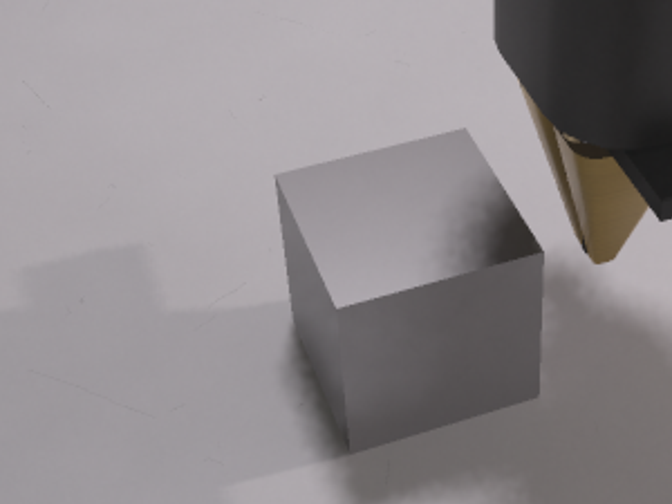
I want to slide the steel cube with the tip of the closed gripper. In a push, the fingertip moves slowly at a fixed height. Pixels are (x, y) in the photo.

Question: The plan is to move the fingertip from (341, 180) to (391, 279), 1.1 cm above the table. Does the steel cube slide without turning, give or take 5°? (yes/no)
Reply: yes
